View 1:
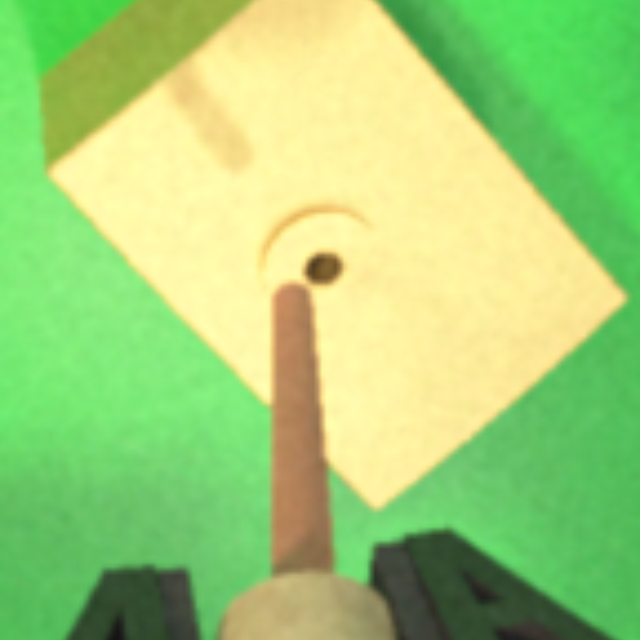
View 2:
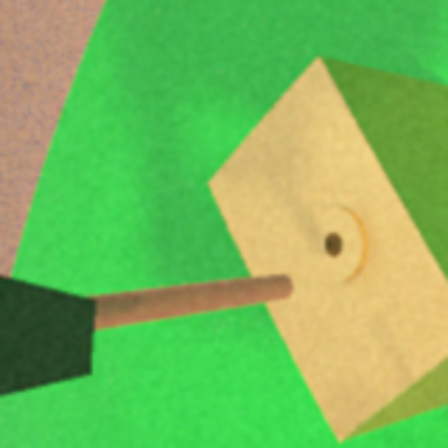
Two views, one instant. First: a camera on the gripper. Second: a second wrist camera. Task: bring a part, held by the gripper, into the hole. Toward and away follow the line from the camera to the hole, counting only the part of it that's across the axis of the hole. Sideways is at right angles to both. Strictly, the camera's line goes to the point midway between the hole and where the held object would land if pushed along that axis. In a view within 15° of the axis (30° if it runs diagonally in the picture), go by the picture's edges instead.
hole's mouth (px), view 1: (323, 268)
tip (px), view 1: (292, 299)
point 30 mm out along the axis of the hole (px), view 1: (393, 377)
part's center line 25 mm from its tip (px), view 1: (297, 418)
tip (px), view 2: (283, 286)
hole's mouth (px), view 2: (333, 244)
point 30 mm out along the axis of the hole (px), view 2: (210, 250)
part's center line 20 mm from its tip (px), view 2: (204, 297)
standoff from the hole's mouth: 21 mm
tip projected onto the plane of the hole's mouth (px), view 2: (365, 277)
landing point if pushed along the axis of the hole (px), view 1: (254, 230)
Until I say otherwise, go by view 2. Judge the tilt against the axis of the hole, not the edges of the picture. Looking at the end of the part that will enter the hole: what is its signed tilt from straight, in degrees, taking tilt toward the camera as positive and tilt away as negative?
-10°
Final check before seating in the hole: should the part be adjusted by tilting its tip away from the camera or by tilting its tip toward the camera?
It should be adjusted by tilting its tip 10° toward the camera.
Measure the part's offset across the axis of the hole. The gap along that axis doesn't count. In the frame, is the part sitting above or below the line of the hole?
Below
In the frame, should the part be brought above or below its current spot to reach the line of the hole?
Above
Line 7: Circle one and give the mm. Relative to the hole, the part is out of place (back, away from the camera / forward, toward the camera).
Forward, toward the camera, 7 mm
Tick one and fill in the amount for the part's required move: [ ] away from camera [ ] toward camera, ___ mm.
Away from camera, 7 mm
